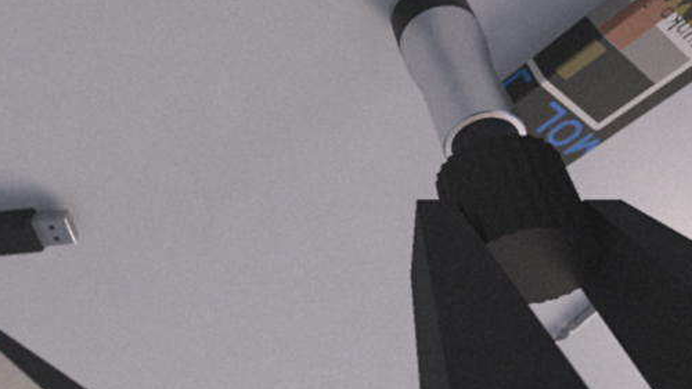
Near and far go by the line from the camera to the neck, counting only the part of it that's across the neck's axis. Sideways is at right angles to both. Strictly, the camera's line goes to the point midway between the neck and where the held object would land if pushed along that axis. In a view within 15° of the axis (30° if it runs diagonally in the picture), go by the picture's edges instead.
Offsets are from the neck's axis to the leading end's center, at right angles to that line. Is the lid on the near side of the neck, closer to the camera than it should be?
Yes
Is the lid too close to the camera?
Yes.
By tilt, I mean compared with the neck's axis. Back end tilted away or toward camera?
away
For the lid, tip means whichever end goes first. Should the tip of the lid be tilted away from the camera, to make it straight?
Yes
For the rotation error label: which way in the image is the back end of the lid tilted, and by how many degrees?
Left, 3°
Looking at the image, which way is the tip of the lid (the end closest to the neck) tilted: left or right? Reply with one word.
right
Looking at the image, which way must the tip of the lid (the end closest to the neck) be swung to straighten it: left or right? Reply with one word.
left
